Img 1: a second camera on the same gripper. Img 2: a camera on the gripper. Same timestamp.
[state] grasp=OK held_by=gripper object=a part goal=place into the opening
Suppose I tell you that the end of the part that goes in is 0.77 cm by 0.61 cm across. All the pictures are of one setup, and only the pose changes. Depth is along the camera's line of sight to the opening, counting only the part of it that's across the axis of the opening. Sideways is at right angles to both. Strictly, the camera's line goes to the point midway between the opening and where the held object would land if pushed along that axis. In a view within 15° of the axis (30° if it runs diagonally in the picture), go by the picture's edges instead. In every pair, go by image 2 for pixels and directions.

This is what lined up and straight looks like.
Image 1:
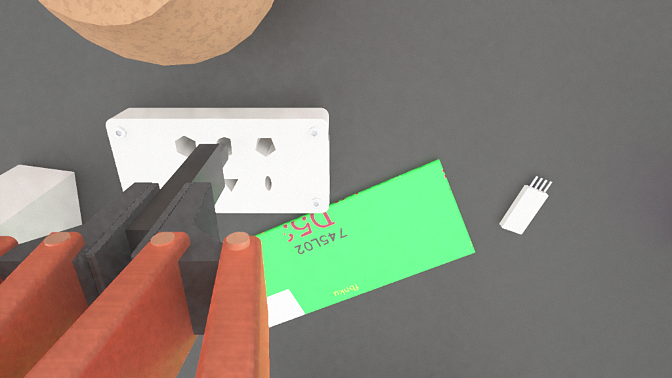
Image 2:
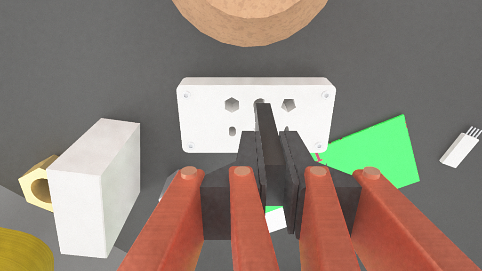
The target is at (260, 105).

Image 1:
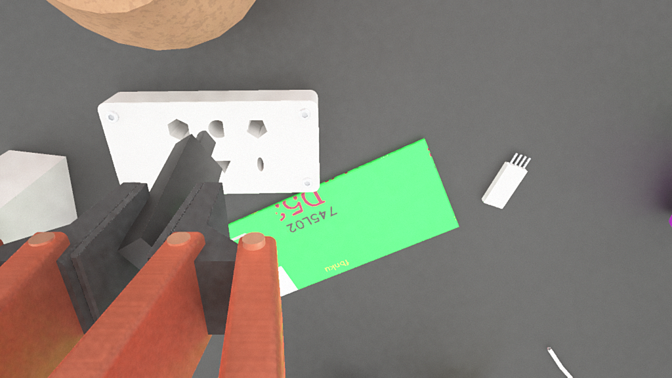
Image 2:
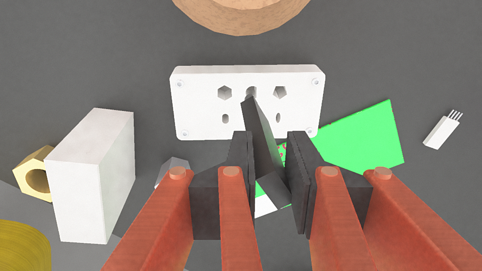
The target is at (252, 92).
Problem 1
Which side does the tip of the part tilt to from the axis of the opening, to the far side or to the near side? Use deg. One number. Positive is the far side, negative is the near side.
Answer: -4
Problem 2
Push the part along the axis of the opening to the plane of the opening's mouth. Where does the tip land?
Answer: (249, 91)
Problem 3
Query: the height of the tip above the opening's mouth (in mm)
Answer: 12.3

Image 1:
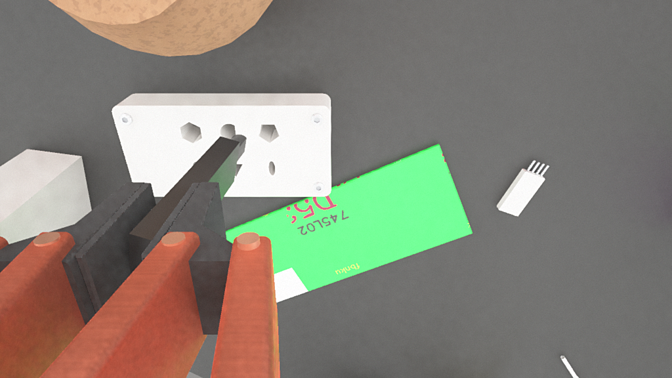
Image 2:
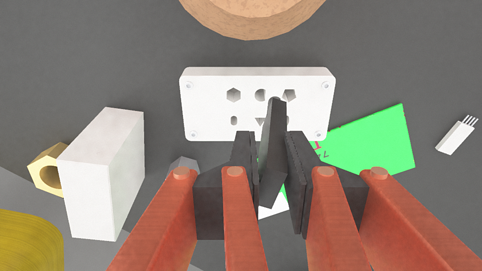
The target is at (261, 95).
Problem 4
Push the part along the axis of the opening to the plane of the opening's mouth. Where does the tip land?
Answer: (273, 94)
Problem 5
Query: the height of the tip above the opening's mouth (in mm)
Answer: 11.2

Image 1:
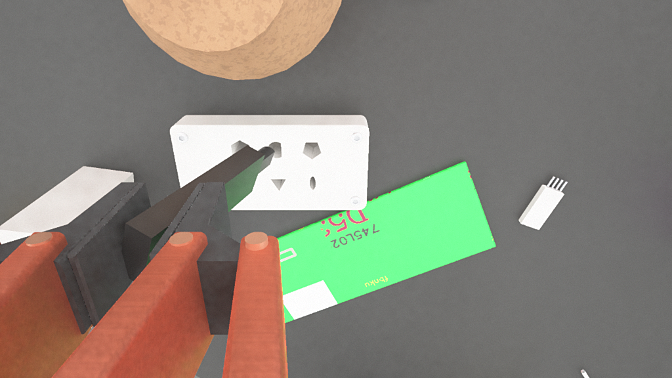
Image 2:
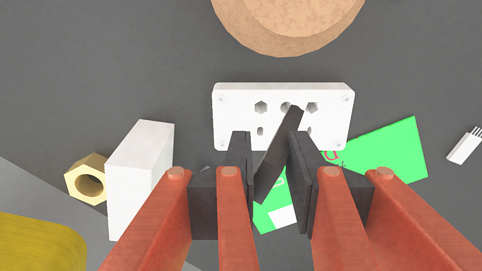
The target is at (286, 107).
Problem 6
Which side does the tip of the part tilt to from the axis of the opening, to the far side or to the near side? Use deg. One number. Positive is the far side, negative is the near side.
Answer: 9
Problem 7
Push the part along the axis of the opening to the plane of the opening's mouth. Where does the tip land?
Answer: (288, 96)
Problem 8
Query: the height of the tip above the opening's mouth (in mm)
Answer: 24.4

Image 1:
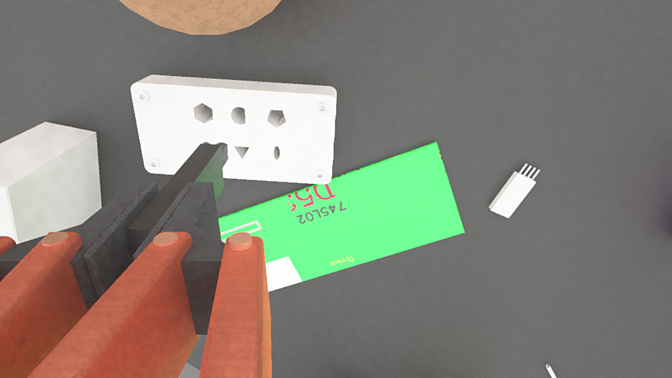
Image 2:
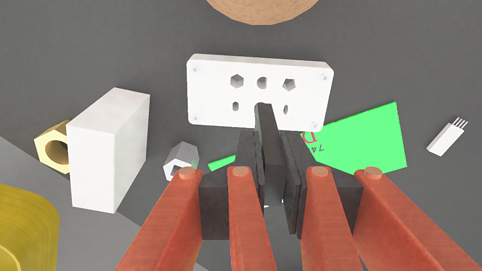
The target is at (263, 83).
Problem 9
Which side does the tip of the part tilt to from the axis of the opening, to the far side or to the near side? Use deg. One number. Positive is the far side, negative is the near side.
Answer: 1
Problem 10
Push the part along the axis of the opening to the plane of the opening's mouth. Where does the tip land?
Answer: (259, 93)
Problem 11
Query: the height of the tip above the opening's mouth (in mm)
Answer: 23.9
